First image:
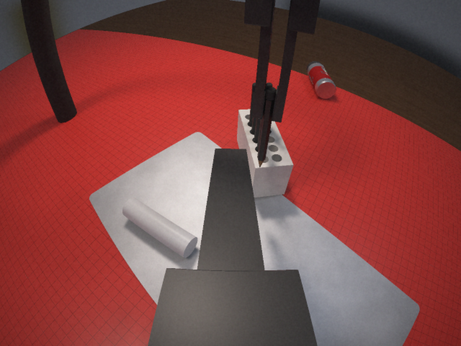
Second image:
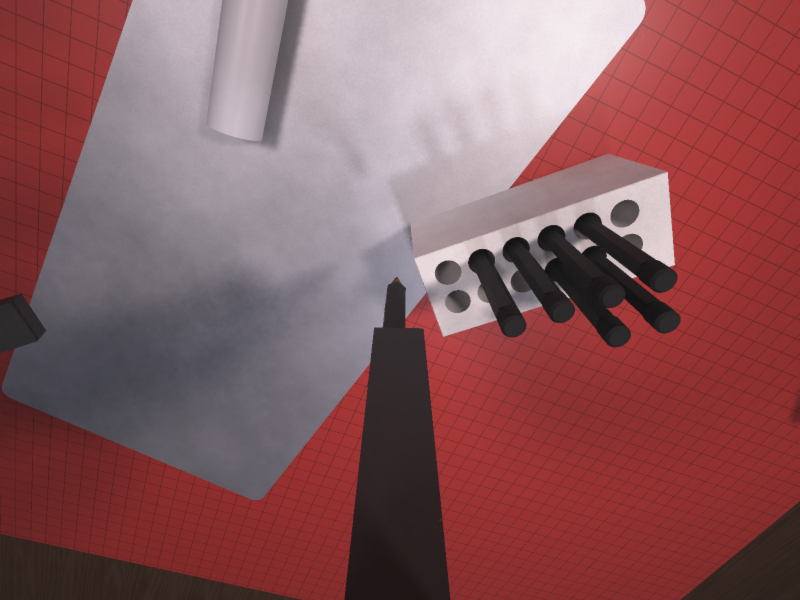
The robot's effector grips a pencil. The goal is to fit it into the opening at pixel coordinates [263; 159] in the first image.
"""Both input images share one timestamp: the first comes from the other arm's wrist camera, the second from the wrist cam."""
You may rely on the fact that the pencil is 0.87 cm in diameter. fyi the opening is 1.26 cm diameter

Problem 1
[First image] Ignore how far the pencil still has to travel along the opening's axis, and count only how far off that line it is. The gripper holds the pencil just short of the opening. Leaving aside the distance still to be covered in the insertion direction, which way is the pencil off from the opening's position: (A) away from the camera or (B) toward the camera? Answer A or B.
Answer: B
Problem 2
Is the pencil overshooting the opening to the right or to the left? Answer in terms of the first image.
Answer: left
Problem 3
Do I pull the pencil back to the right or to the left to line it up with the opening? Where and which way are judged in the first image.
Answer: right
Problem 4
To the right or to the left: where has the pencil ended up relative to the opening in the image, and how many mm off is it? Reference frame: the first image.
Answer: To the left, 2 mm
